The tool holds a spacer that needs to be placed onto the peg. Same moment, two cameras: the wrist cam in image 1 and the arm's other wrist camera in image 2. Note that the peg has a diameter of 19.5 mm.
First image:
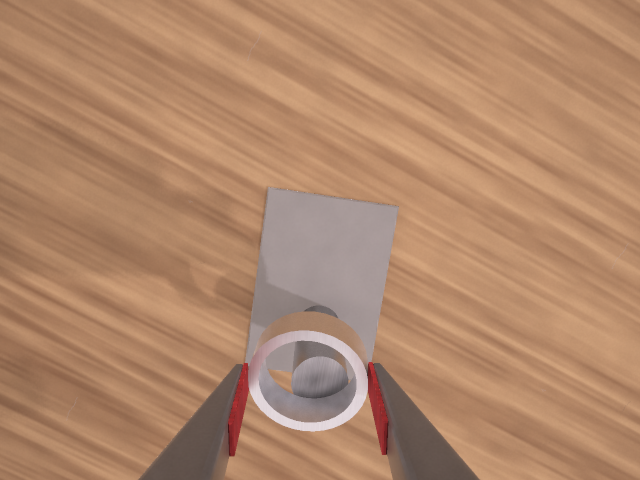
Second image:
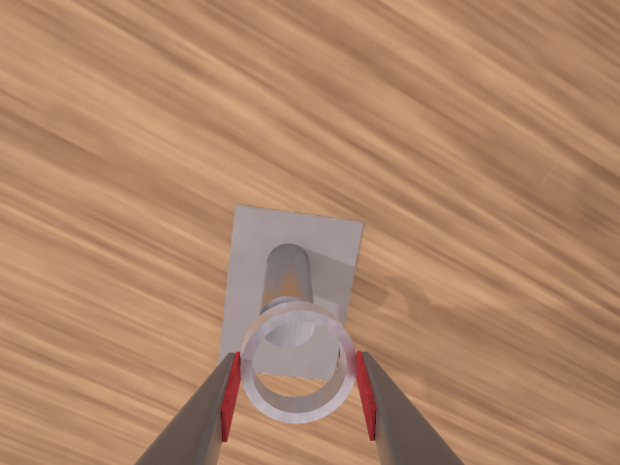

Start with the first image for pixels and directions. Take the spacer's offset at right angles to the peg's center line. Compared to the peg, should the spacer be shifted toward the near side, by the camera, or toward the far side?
Toward the far side, 9.9 mm.
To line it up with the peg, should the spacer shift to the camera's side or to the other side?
the other side
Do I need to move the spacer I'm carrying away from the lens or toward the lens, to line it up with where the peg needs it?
I need to move it away from the lens.
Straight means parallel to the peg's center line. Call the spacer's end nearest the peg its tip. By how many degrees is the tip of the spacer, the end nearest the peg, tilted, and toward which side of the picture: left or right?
5° to the right
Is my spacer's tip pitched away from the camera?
No.
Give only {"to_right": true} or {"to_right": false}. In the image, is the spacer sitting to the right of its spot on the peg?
{"to_right": false}
